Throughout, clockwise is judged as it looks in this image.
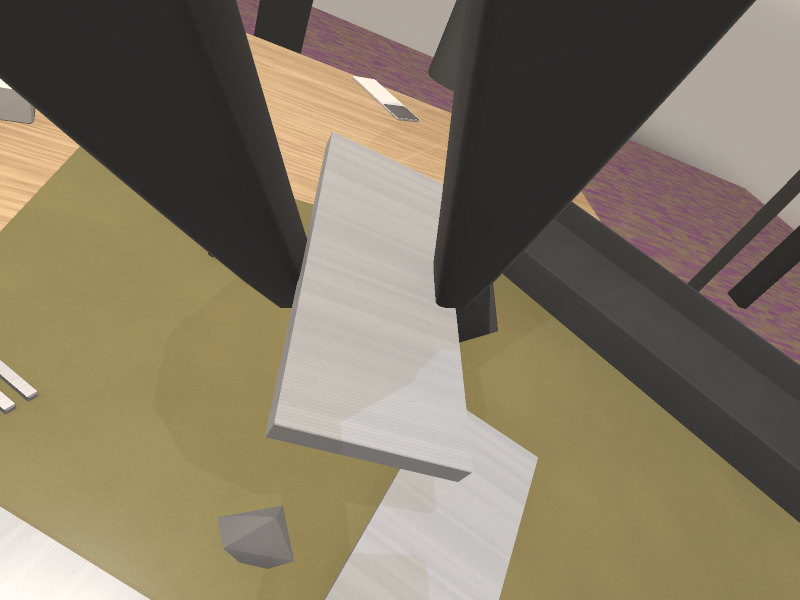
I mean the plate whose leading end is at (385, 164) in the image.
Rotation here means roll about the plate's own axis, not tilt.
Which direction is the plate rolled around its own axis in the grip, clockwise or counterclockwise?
clockwise

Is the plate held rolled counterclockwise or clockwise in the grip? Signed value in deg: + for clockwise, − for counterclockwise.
28
